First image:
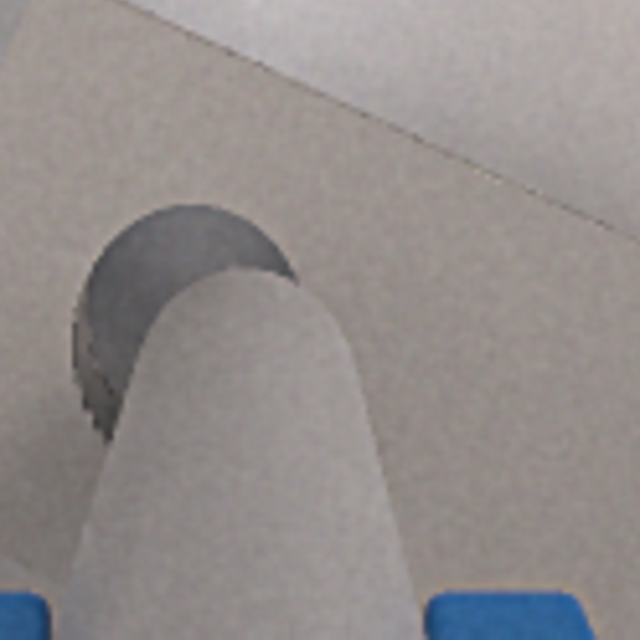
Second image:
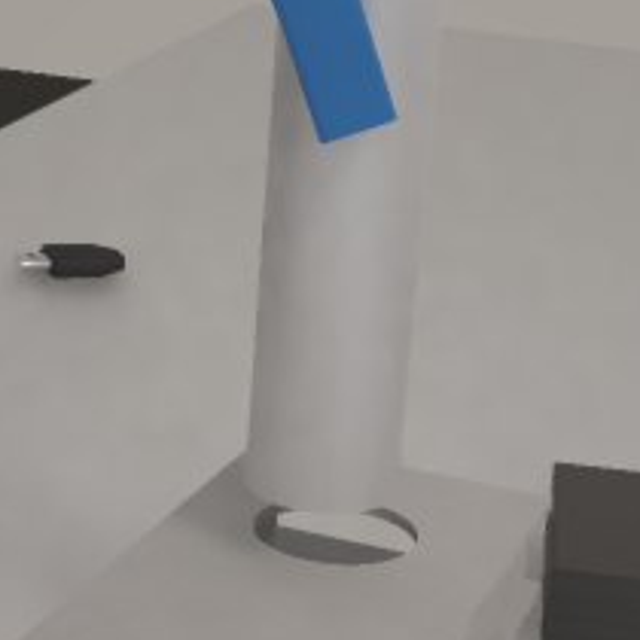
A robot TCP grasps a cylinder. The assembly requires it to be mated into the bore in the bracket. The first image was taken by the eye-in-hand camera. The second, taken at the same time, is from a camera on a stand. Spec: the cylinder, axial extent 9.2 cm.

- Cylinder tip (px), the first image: (245, 400)
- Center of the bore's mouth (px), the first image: (190, 339)
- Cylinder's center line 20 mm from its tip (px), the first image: (243, 474)
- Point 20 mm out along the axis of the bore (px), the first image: (183, 396)
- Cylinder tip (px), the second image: (321, 484)
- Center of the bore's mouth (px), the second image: (335, 529)
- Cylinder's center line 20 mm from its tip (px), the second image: (333, 342)
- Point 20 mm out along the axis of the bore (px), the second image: (347, 393)
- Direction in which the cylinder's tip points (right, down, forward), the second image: [-0.09, 0.95, 0.29]
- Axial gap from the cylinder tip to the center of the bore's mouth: 8.8 mm
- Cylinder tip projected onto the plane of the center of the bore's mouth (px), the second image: (316, 543)
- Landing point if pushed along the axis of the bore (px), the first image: (244, 375)
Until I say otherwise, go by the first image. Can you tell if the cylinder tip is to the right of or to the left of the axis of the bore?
Right
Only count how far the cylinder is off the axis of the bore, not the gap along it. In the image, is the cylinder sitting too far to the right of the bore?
Yes
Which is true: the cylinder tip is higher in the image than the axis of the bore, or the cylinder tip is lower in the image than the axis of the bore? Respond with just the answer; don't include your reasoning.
Lower
